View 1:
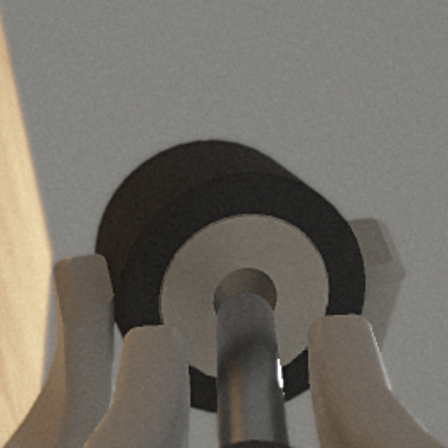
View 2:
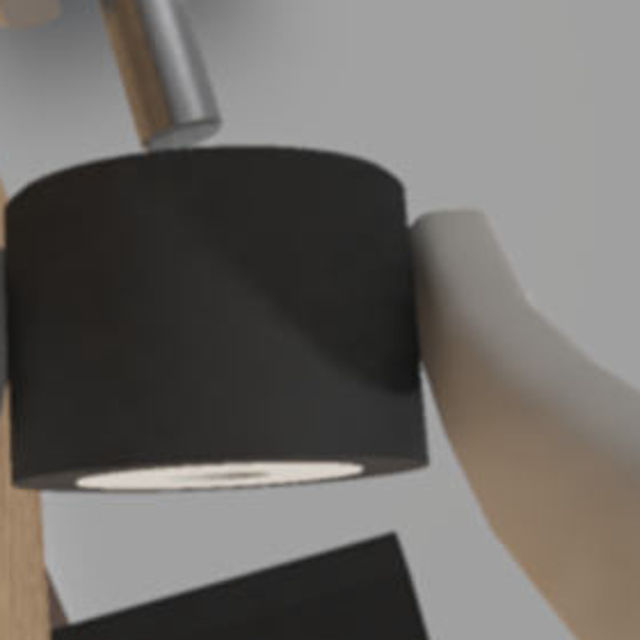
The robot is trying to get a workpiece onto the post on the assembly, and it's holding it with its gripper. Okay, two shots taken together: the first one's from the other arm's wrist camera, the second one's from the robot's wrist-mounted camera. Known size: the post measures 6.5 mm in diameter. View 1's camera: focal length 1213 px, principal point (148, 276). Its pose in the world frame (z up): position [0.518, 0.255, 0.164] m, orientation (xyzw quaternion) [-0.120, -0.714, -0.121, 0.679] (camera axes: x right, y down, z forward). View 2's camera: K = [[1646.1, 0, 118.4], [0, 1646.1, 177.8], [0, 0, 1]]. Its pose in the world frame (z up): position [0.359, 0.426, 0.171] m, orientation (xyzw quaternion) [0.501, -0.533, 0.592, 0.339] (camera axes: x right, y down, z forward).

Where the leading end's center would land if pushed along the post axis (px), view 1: (246, 313)
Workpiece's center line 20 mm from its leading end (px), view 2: (218, 465)
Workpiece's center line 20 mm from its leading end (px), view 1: (207, 252)
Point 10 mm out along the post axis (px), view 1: (243, 287)
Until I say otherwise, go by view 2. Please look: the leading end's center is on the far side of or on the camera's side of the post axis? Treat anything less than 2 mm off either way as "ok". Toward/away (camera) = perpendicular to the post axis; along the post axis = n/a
ok
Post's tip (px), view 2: (183, 139)
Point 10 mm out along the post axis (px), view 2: (221, 264)
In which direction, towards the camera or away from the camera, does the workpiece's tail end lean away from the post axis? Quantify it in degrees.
Towards, 2 degrees
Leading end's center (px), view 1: (245, 299)
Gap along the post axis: 4.5 mm
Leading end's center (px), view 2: (202, 196)
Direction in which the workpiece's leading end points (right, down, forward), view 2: [-0.04, -0.97, 0.25]
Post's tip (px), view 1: (245, 318)
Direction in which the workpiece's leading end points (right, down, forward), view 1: [0.18, 0.29, -0.94]
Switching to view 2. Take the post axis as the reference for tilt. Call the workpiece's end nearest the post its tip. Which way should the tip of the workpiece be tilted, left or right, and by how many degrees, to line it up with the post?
Left, 13 degrees
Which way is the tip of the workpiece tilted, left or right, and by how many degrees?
Right, 13 degrees
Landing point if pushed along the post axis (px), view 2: (185, 140)
